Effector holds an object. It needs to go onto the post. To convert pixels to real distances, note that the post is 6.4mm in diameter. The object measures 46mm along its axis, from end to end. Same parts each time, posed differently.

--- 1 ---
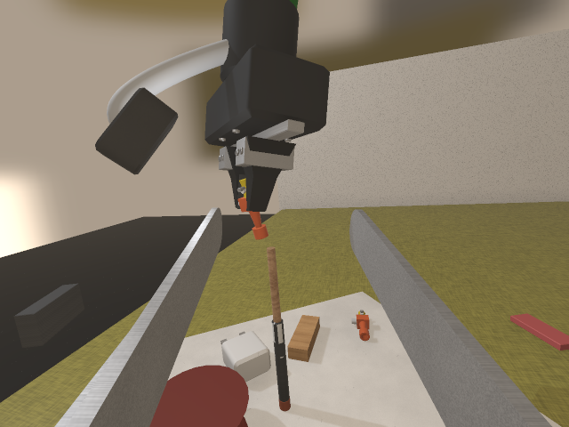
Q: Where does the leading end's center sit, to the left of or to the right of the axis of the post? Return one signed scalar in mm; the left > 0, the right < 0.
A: 6.0

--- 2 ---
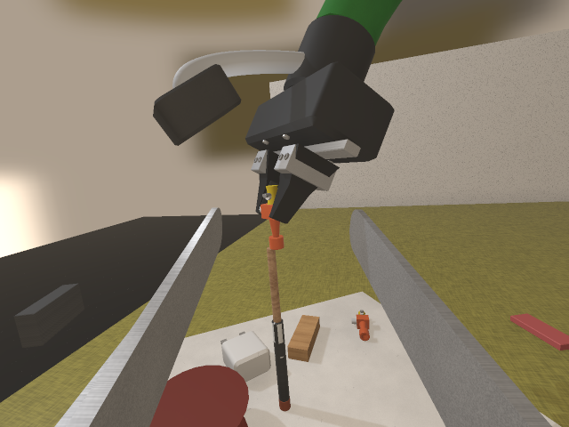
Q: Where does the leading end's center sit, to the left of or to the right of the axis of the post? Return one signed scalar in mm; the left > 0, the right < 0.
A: -4.6

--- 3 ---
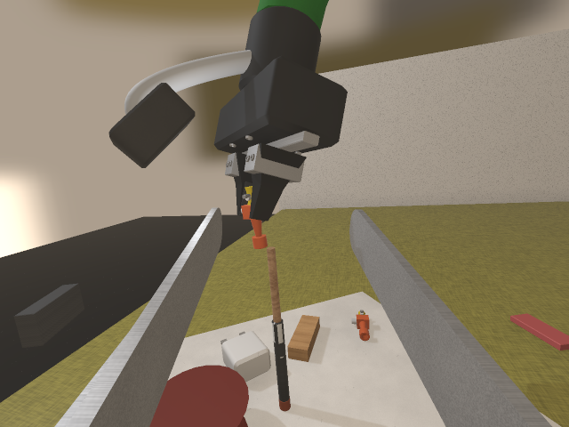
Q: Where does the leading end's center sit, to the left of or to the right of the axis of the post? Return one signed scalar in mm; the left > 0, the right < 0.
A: 7.5

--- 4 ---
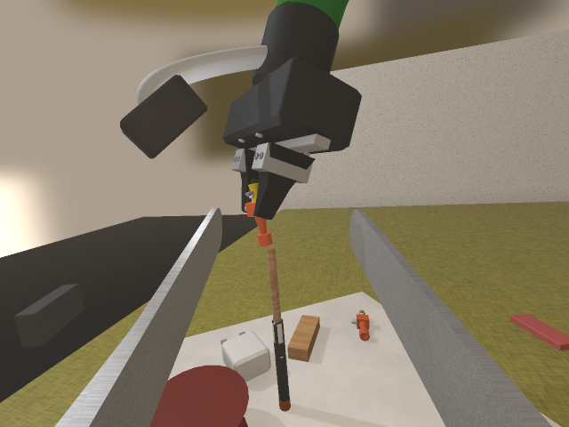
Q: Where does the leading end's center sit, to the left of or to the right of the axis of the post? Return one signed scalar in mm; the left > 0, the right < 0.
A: 3.5

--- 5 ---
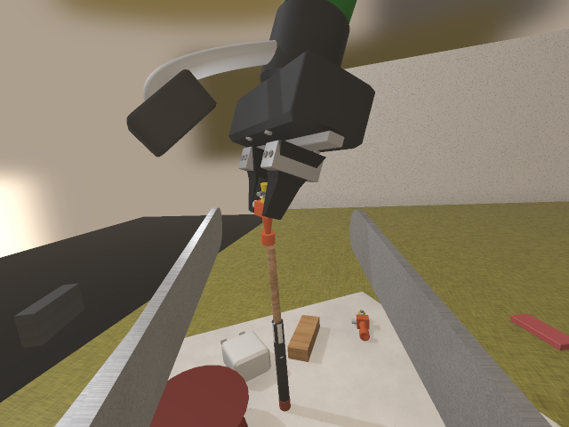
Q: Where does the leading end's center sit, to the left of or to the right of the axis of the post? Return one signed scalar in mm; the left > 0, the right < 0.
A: 1.6

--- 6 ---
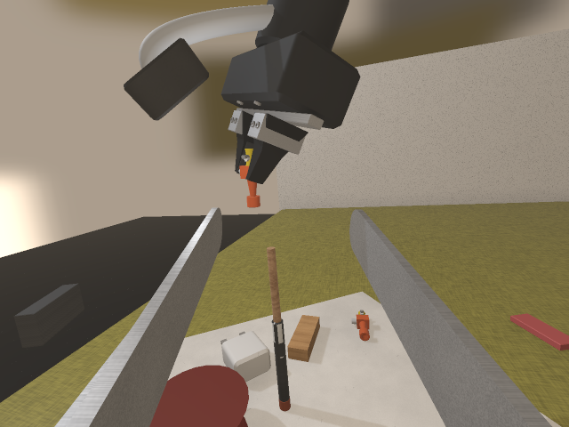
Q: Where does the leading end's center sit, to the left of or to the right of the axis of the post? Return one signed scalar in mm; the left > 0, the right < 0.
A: 10.2
